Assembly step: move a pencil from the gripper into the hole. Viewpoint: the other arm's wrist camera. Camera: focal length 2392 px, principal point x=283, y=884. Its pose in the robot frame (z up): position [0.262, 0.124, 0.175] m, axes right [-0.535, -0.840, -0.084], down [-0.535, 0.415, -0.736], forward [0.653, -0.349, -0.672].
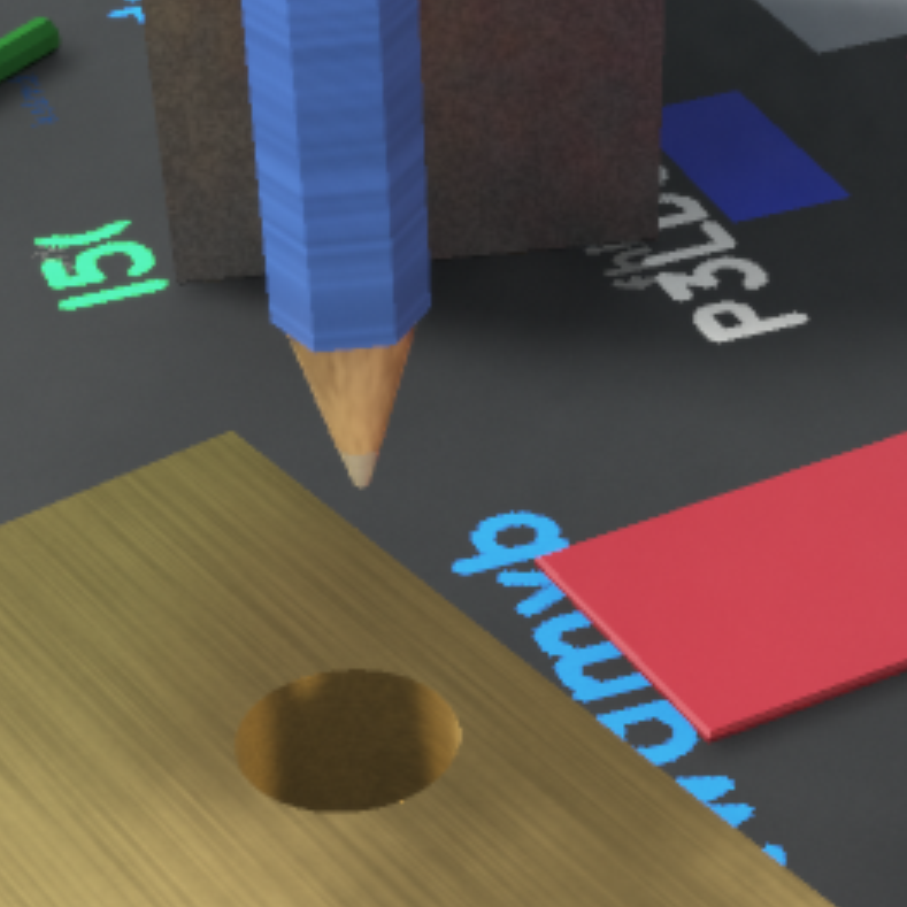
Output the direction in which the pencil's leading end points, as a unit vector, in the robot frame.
[0.00, 0.01, -1.00]
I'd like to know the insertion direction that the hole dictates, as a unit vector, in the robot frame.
[0.00, 0.00, -1.00]
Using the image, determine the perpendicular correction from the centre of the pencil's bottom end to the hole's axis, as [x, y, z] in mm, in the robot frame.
[3.5, 1.0, 0.0]
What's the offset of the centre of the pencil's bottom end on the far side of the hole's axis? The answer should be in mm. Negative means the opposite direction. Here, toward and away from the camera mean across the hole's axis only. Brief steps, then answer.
Leading end at x=361, y=483, hole at x=346, y=738
Gap along the axis ≈ 25.5 mm
Pushed straight in, it lands at x=381, y=756
Its miss has a component of 20.1 px closer to the camera
Scale that way ≈ 7.93 px/mm
Offset = 20.1 / 7.93 = 2.5 mm
Answer: -2.5
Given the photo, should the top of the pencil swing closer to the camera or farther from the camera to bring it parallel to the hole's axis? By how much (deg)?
0°
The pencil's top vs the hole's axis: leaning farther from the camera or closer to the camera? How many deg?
0°
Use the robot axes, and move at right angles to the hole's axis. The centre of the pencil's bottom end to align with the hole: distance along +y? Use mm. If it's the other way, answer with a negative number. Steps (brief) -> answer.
Move right ≈ -2.7 mm, along [-0.52, -0.86, 0.00]
Move farther from the camera ≈ 2.5 mm, along [0.86, -0.52, 0.00]
y: -2.7 × -0.86 + 2.5 × -0.52 = 1.0 mm
Answer: 1.0
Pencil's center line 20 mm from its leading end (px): x=344, y=227
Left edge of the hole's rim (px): x=234, y=747
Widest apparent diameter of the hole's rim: 225 px
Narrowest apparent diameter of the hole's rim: 141 px
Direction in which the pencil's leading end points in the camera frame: [0.08, 0.74, 0.67]
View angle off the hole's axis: 51°
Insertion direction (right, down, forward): [0.08, 0.74, 0.67]
